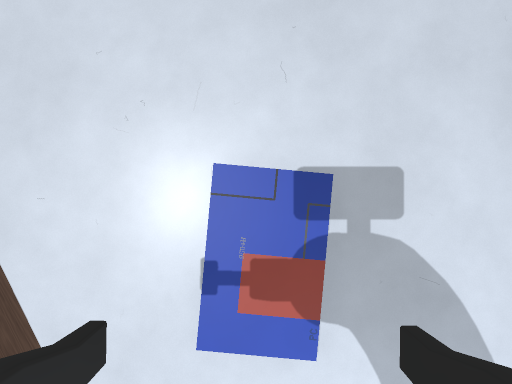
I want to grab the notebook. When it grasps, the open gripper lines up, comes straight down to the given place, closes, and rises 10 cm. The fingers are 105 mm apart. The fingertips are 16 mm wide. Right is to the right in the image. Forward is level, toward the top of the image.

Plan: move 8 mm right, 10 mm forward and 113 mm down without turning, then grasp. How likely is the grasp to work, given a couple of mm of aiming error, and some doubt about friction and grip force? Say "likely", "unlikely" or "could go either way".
could go either way
